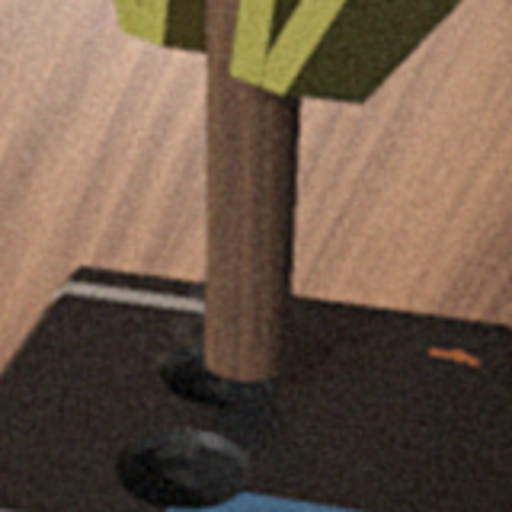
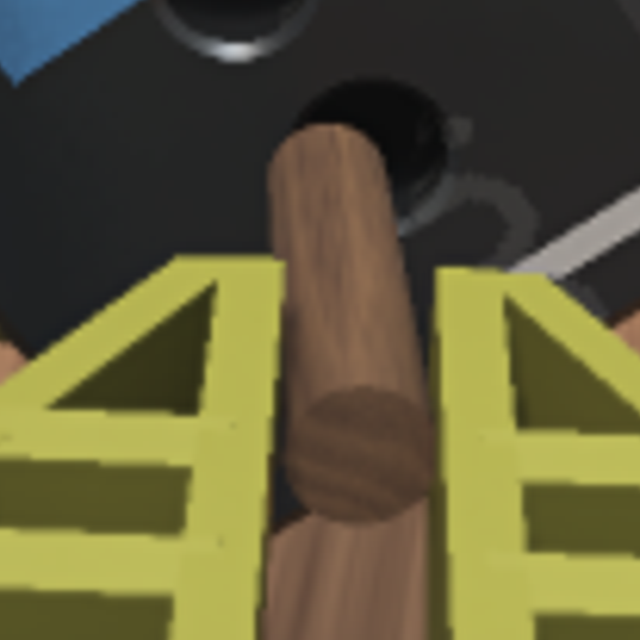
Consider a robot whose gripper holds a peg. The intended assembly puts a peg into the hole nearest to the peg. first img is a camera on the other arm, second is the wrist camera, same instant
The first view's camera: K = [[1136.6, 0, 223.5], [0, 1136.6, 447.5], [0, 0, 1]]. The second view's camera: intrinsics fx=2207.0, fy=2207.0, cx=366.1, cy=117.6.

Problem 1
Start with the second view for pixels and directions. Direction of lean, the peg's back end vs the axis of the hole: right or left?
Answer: right

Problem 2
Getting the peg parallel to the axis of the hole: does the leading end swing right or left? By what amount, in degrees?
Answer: 4° right
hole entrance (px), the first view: (221, 374)
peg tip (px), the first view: (247, 360)
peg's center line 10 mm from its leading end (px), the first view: (250, 225)
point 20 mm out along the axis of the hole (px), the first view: (238, 100)
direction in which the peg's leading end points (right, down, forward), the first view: [-0.01, 0.85, 0.53]
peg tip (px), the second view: (326, 179)
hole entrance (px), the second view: (372, 159)
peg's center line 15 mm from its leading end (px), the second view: (342, 304)
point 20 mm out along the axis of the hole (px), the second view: (372, 326)
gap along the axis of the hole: 0.2 cm
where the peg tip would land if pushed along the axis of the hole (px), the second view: (327, 164)
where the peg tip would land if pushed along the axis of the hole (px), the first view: (245, 386)
